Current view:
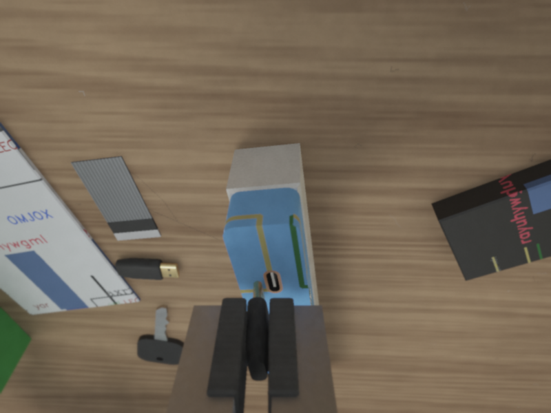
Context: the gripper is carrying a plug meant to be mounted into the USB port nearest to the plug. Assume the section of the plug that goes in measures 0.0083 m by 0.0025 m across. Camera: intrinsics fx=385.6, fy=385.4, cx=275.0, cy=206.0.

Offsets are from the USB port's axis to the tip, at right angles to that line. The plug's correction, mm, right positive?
4.0 mm

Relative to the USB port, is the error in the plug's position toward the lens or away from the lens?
Away from the lens

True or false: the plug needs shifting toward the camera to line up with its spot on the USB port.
True

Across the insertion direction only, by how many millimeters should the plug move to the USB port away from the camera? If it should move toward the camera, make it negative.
-2.7 mm

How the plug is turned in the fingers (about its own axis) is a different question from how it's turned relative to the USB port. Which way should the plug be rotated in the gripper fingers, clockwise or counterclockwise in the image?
Clockwise

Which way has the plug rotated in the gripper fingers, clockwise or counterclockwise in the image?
Counterclockwise

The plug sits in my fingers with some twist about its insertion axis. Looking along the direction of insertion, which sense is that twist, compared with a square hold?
Counterclockwise

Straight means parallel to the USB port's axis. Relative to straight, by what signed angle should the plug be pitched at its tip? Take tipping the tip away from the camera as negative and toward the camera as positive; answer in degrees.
+5°

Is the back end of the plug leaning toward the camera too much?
Yes

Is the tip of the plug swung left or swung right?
It's swung left.
